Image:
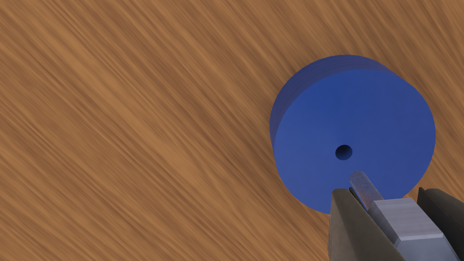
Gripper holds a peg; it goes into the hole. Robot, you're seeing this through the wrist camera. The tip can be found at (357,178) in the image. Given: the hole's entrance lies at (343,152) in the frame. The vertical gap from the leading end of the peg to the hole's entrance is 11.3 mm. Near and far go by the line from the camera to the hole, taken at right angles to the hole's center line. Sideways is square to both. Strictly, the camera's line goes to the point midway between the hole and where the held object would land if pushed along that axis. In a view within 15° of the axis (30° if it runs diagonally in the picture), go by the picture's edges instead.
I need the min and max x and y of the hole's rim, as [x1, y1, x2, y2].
[335, 144, 352, 160]
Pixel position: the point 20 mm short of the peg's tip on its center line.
(381,212)
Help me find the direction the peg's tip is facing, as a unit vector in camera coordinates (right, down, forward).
[0.00, -0.29, 0.96]
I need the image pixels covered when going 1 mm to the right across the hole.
3.4
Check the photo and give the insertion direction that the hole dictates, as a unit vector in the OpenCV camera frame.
[0.00, -0.37, 0.93]
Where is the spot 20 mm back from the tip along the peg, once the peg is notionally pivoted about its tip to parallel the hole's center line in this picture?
(380,218)
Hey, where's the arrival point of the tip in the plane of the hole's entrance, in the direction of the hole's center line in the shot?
(347,160)
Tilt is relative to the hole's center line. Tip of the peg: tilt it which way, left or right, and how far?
3° to the right
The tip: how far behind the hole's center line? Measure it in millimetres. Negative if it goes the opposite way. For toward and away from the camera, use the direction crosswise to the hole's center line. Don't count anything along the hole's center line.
3
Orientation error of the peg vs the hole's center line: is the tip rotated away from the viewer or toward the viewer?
away
